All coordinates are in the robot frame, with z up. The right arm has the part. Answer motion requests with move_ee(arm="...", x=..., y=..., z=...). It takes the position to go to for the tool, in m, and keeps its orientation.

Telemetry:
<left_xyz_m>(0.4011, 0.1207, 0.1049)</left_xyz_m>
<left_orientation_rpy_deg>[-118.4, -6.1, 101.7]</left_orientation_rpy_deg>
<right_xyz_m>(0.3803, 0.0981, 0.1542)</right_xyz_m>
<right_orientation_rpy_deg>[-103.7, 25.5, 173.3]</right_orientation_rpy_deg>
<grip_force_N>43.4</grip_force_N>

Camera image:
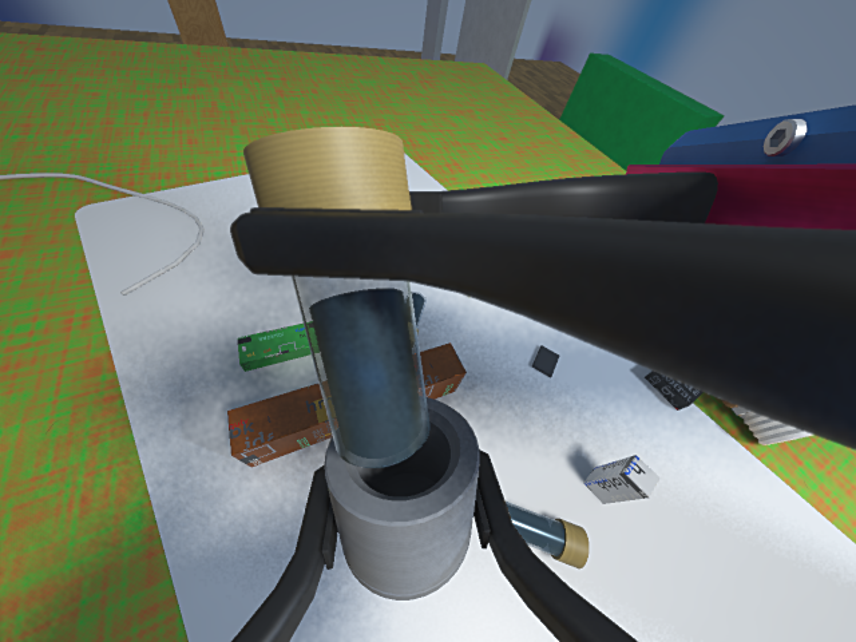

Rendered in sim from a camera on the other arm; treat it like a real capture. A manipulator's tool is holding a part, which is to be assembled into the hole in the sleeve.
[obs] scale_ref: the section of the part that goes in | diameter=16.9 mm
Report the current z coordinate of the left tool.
0.1049

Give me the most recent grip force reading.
43.4 N

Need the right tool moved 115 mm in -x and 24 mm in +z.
move_ee(arm="right", x=0.2653, y=0.0981, z=0.1782)
